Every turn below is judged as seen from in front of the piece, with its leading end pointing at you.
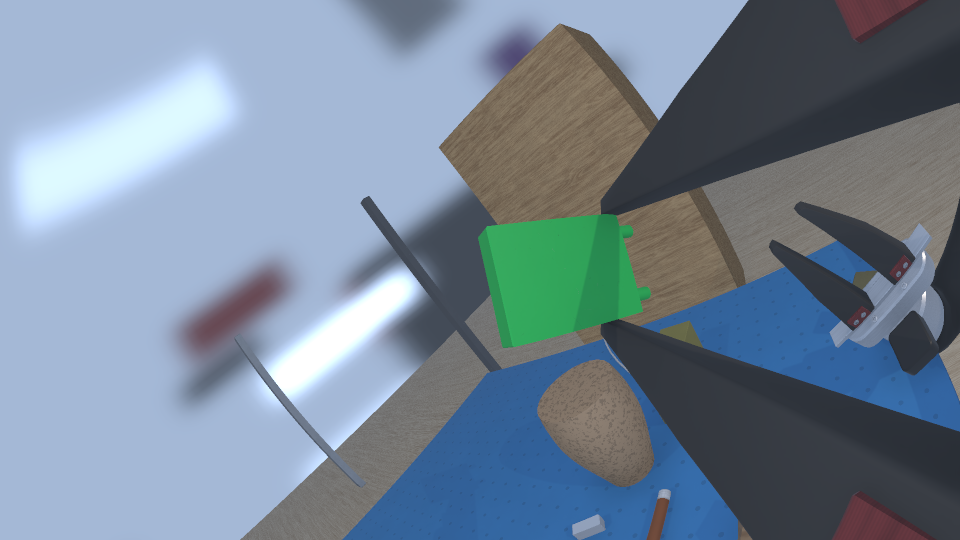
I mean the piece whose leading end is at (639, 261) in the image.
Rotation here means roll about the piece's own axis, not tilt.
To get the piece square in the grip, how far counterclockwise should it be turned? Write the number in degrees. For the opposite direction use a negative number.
14
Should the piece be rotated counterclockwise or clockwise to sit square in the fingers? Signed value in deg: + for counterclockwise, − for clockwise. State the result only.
14
